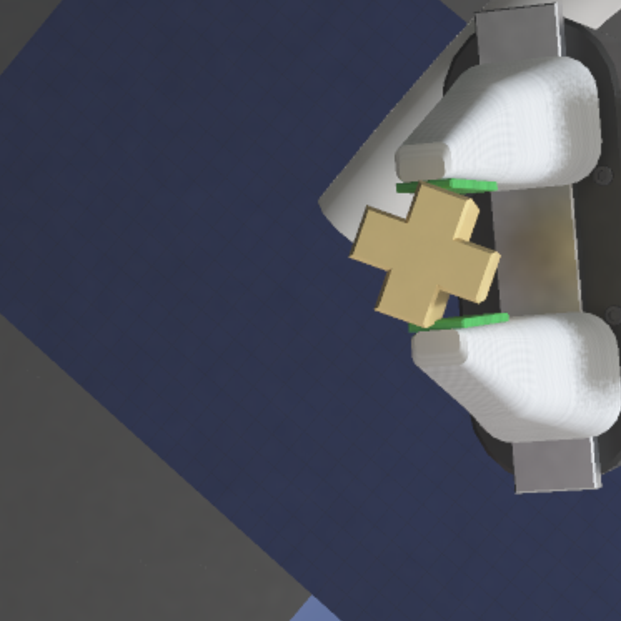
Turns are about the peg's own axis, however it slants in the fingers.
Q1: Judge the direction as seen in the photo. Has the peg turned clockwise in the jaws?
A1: yes
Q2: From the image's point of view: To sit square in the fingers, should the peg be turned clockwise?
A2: no
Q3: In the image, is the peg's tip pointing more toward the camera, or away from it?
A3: toward
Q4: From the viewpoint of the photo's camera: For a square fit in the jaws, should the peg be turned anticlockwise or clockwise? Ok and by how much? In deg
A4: anticlockwise, 24°
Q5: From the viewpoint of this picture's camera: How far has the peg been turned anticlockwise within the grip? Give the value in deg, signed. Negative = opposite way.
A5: -24
